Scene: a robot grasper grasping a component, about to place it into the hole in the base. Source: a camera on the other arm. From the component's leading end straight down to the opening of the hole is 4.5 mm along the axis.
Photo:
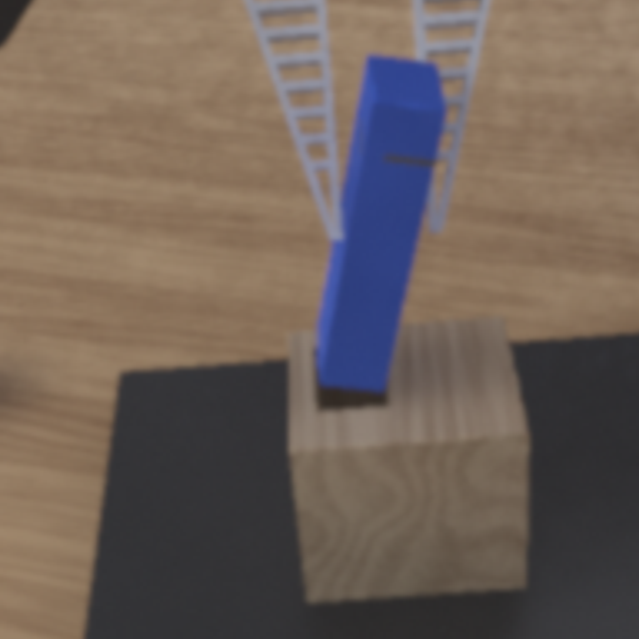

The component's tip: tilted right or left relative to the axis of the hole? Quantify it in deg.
13° left
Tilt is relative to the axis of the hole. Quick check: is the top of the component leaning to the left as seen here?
No.
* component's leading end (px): (349,360)
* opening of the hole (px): (351,376)
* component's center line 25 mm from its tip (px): (369,265)
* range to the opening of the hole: 32.9 cm
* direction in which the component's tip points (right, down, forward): [-0.14, 0.78, 0.60]
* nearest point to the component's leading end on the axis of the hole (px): (349,360)
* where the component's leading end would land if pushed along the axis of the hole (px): (350,376)
